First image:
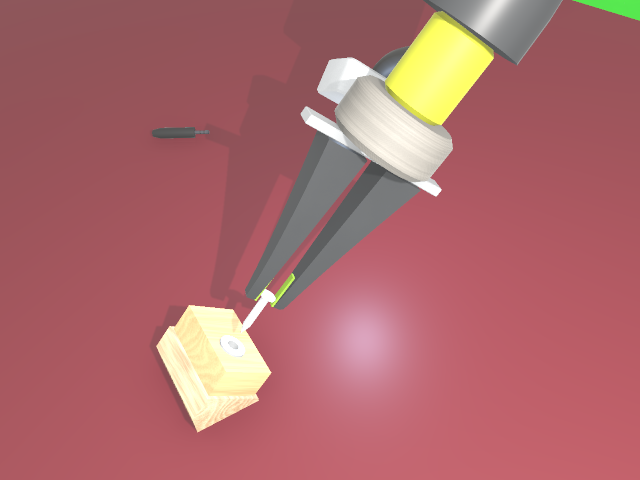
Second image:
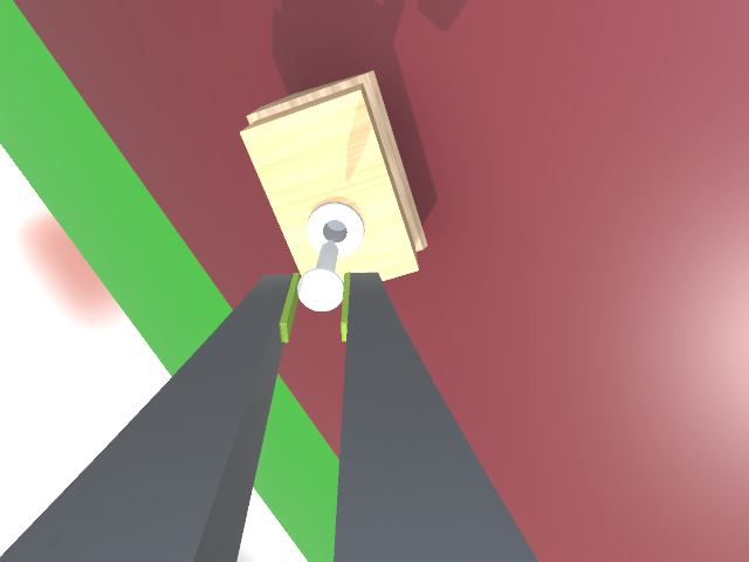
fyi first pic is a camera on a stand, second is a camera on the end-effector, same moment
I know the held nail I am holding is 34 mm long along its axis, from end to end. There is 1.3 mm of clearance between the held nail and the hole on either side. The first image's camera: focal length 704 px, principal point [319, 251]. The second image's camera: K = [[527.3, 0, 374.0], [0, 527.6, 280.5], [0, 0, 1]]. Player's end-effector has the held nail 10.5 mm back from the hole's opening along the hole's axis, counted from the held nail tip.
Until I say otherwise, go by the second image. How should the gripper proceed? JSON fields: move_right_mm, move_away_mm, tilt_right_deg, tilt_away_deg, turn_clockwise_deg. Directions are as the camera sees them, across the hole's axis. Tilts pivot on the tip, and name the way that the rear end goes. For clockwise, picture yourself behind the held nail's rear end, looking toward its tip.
{"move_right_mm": 0.4, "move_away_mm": 0.8, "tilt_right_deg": 0, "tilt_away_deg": 0, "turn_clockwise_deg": 0}
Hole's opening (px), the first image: [233, 345]
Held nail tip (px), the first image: [240, 332]
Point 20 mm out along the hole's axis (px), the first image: [248, 323]
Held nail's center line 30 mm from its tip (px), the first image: [264, 299]
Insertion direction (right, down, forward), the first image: [-0.54, 0.75, 0.37]
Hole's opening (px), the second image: [335, 231]
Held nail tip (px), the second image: [331, 240]
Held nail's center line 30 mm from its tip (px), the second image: [322, 283]
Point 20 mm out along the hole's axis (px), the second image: [329, 255]
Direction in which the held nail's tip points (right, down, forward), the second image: [0.00, -0.43, 0.90]
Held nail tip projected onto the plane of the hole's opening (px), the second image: [334, 229]
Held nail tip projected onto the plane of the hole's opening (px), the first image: [232, 344]

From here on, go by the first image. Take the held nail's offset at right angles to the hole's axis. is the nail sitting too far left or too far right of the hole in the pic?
too far left

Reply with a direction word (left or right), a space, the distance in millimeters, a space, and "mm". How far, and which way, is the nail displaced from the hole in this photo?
left 0.6 mm
